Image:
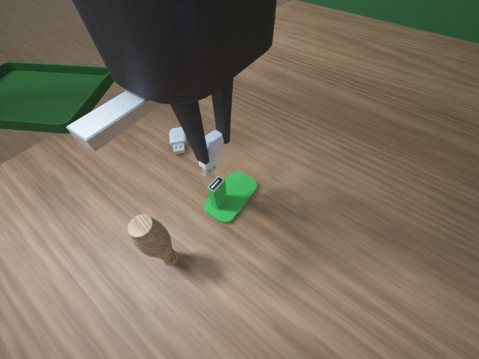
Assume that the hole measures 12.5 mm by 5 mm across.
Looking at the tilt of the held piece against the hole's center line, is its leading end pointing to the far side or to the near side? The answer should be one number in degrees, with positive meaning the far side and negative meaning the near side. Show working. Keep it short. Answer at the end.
Leading end at (208, 172)
30 mm back along its center line: (212, 143)
If it were straight, that would be at (203, 146)
The difference has a component of 2.6 px to the far side
At about 1.06 px/mm, that's 2.6 / 1.06 = 2.5 mm
Its top leans asin(2.5 / 30) = 5° that way, so its leading end points to the near side
So: -5

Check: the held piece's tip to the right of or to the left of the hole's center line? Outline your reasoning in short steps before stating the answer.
Leading end at (208, 172), hole at (216, 183)
Gap along the axis ≈ 10.3 mm
Pushed straight in, it lands at (210, 180)
Its miss has a component of 4.8 px left
Scale that way ≈ 1.22 px/mm
Offset = 4.8 / 1.22 = 3.9 mm
So: left

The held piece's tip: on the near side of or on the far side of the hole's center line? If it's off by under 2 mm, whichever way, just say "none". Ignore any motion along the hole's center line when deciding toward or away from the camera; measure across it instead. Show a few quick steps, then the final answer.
Leading end at (208, 172), hole at (216, 183)
Gap along the axis ≈ 10.3 mm
Pushed straight in, it lands at (210, 180)
Its miss has a component of 4.3 px to the far side
Scale that way ≈ 1.0 px/mm
Offset = 4.3 / 1.0 = 4.3 mm
So: far side

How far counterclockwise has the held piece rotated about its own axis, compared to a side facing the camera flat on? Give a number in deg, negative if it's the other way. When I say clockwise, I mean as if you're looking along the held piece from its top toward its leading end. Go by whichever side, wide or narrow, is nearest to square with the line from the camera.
-35

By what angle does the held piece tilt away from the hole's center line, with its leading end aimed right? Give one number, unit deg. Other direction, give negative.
-12

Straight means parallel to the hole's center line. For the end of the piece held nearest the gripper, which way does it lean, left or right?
right
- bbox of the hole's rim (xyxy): [208, 177, 223, 190]
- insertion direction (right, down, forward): [0.00, 0.57, 0.82]
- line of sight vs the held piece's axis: 43°
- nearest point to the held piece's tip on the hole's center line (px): (214, 176)
